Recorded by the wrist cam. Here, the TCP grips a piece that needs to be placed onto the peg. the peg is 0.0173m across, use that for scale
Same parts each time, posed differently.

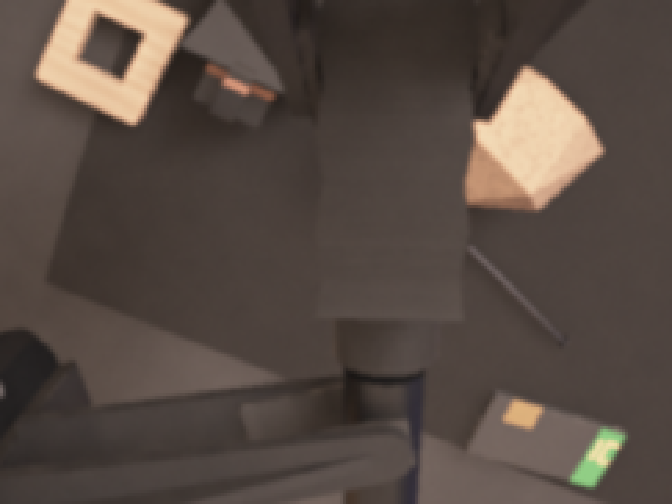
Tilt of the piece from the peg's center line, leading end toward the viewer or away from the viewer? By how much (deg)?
0 degrees
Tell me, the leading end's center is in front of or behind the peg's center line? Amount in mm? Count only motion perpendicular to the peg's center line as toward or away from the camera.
0.0 mm
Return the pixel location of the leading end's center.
x=385, y=352
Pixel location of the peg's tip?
x=384, y=366
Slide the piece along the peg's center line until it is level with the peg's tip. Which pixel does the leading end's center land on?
x=384, y=366

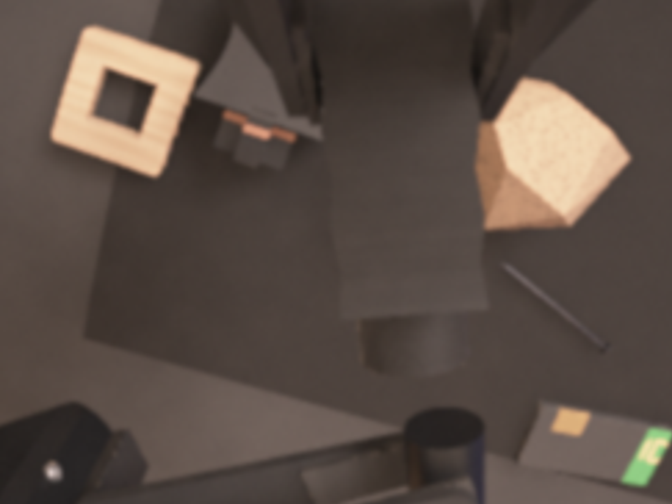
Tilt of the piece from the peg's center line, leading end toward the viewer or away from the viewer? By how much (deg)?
4 degrees toward
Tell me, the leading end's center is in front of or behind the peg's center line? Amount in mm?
1.9 mm behind
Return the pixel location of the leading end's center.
x=414, y=357
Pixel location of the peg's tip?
x=444, y=427
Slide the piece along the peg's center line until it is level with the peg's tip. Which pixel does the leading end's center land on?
x=418, y=423

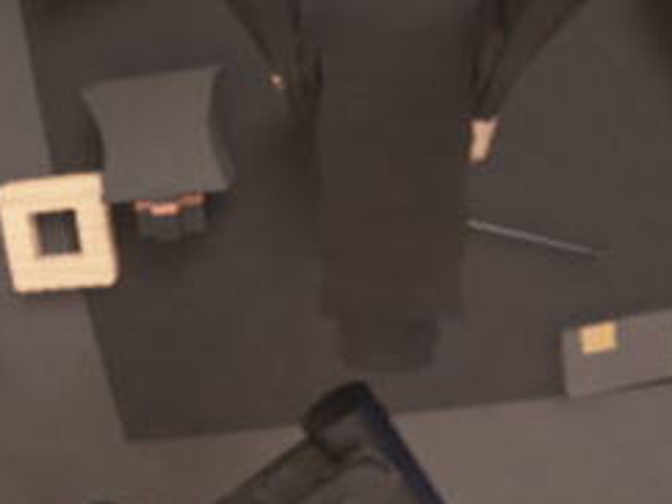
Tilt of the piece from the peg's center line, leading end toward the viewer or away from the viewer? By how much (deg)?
9 degrees away
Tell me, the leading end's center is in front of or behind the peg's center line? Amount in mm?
4.9 mm in front
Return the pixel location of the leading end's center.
x=385, y=352
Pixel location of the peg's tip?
x=334, y=406
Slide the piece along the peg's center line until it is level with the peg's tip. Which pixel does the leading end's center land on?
x=398, y=374

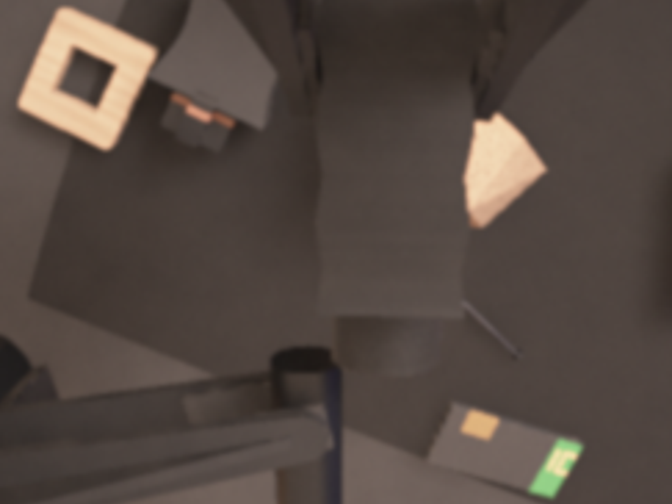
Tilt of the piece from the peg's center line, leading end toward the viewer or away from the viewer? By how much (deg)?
0 degrees
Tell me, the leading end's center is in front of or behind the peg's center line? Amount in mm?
18.8 mm in front
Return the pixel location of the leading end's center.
x=385, y=356
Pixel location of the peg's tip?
x=306, y=359
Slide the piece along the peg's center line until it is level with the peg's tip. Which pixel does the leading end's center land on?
x=384, y=394

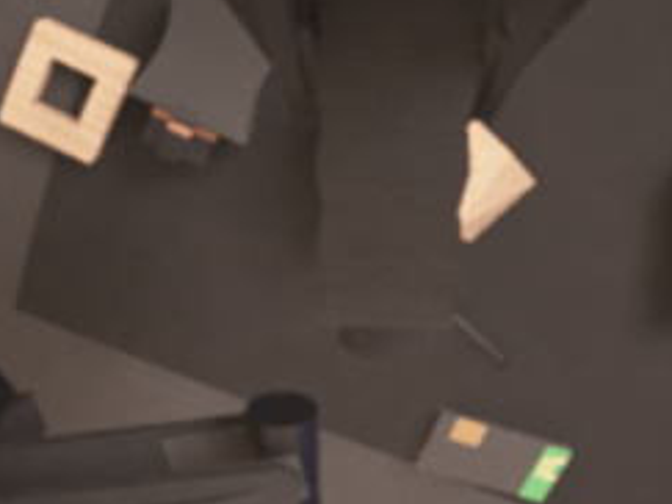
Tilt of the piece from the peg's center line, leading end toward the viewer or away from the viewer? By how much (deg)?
12 degrees away
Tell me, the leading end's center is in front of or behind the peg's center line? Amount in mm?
0.0 mm
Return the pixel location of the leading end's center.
x=382, y=330
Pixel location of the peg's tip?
x=281, y=408
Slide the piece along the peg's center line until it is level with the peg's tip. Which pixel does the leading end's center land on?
x=380, y=407

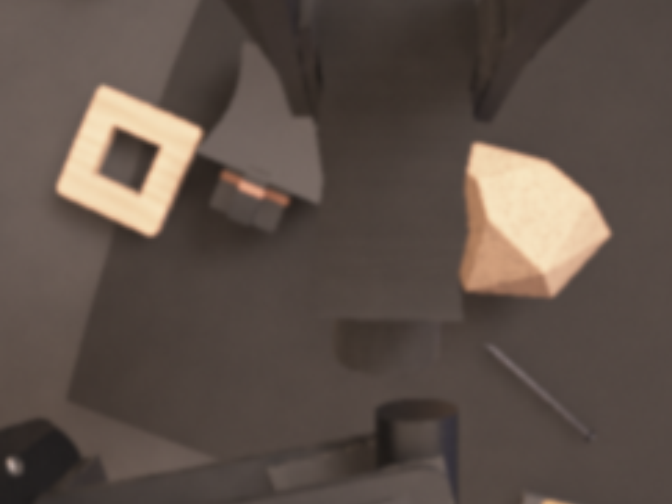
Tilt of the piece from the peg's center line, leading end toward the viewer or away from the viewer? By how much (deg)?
13 degrees away
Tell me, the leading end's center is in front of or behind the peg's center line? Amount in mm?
4.5 mm behind
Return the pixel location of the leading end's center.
x=385, y=352
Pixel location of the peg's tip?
x=416, y=409
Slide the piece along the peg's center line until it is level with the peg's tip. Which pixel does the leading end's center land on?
x=387, y=404

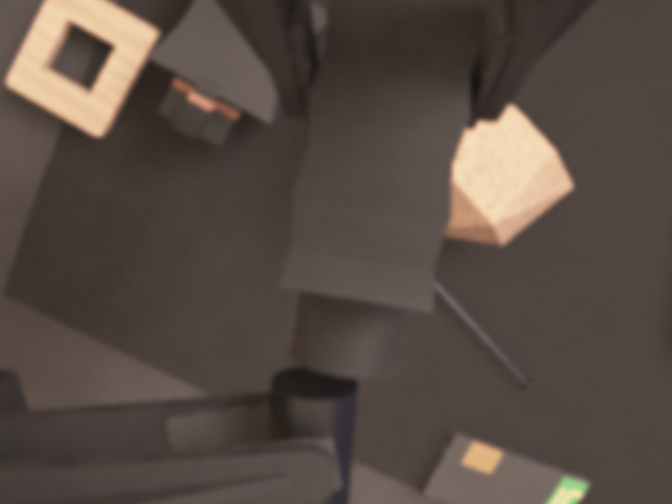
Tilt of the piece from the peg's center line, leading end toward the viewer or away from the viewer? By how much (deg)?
6 degrees toward
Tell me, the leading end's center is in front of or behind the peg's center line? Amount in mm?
0.1 mm behind
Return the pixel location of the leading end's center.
x=342, y=361
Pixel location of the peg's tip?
x=314, y=382
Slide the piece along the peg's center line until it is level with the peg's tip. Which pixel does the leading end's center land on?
x=341, y=383

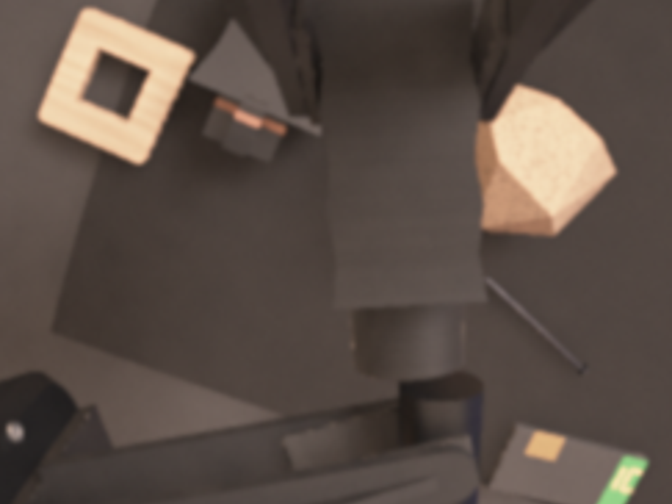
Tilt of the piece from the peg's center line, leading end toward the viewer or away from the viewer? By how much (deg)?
4 degrees toward
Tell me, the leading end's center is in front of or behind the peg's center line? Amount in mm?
0.9 mm in front
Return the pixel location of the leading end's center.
x=409, y=363
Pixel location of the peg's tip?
x=440, y=384
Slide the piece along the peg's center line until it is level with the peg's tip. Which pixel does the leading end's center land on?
x=409, y=385
